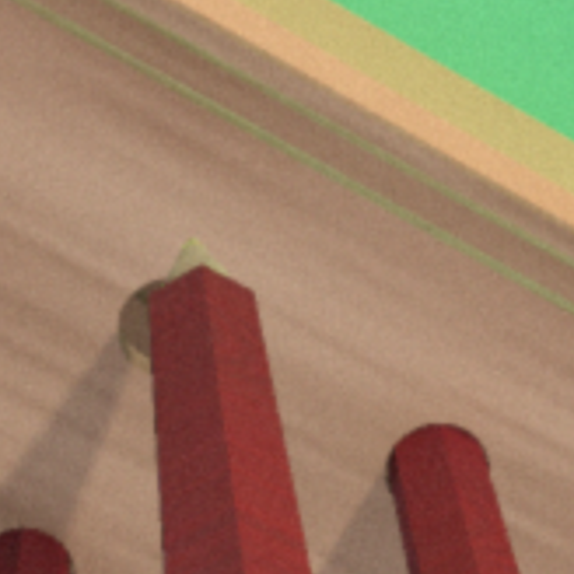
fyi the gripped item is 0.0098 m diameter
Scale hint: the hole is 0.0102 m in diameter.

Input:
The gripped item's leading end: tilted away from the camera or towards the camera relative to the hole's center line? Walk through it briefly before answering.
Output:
Leading end at [191, 242]
50 mm back along its center line: [219, 458]
If it were straight, that would be at [193, 479]
The difference has a component of 20.8 px towards the camera
At about 13.13 px/mm, that's 20.8 / 13.13 = 1.6 mm
Its tail end leans asin(1.6 / 50) = 2° that way, so its leading end points away from the camera
Final answer: Away
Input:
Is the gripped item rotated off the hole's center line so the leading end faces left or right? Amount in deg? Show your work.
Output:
Leading end at [191, 242]
50 mm back along its center line: [219, 458]
If it were straight, that would be at [193, 479]
The difference has a component of 25.6 px right
At about 14.44 px/mm, that's 25.6 / 14.44 = 1.8 mm
Its tail end leans asin(1.8 / 50) = 2° that way, so its leading end points left
Final answer: Left, 2 degrees
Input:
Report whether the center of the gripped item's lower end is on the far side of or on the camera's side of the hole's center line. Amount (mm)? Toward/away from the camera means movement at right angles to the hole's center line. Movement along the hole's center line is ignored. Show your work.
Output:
Leading end at [191, 242], hole at [170, 329]
Gap along the axis ≈ 5.1 mm
Pushed straight in, it lands at [191, 224]
Its miss has a component of 104.4 px towards the camera
Scale that way ≈ 10.19 px/mm
Offset = 104.4 / 10.19 = 10.2 mm
Final answer: Camera's side, 10.2 mm
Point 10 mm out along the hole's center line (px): [169, 369]
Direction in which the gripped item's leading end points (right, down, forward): [0.00, -0.48, 0.88]
